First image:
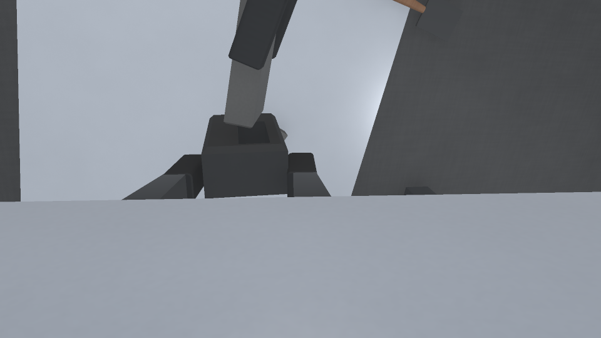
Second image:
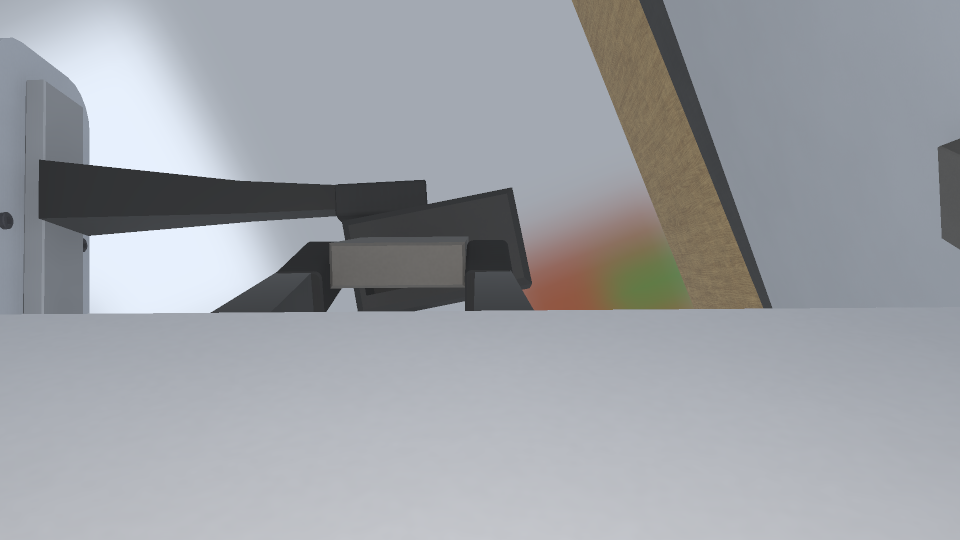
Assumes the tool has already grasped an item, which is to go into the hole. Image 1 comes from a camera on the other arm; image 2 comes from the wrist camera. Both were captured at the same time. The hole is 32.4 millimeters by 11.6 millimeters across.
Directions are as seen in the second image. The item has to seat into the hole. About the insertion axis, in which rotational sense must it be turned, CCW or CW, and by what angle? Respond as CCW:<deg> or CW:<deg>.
CCW:11
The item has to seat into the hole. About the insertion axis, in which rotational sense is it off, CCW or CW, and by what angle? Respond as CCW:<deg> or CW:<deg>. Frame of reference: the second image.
CW:11
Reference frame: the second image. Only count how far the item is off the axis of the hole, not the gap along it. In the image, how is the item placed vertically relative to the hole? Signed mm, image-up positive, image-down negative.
+3 mm
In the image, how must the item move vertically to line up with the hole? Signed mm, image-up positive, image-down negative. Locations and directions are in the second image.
-3 mm
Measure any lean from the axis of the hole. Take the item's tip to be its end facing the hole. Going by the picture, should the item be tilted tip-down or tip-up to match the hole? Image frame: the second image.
tip-down
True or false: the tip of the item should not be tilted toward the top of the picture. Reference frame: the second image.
True
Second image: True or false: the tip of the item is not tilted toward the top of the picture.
False
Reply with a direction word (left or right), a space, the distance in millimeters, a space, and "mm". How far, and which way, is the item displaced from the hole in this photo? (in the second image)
right 1 mm
